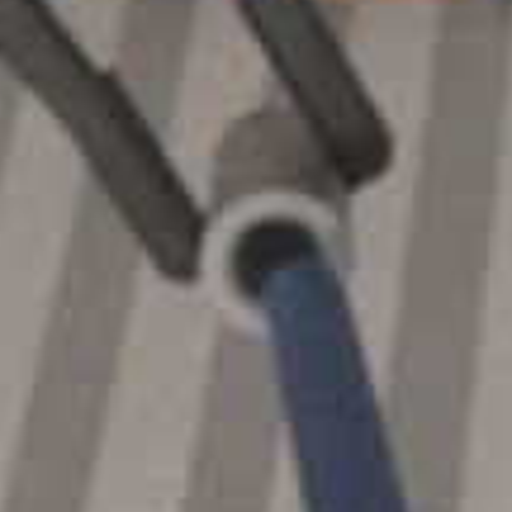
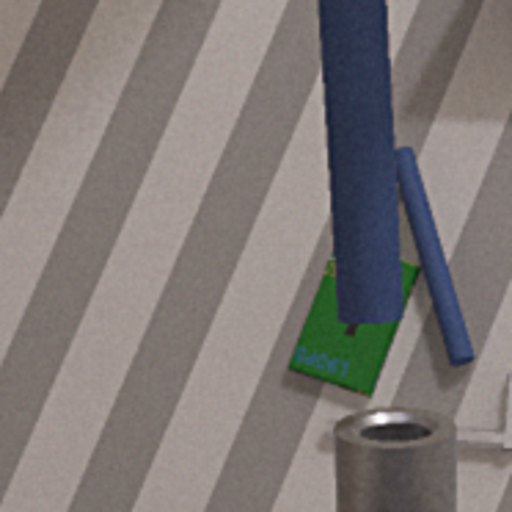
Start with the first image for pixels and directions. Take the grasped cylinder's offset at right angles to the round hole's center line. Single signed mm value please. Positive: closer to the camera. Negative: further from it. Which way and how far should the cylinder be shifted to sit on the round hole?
-0.9

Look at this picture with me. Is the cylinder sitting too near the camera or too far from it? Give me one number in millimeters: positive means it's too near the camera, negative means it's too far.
+0.9 mm

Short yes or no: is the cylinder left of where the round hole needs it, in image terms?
No

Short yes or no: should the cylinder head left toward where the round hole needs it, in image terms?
Yes

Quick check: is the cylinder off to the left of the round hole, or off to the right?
It's off to the right.

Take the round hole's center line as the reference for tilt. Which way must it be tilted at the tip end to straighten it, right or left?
right

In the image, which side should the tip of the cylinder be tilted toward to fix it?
Right

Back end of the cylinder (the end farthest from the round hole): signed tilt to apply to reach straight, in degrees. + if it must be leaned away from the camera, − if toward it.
-4°
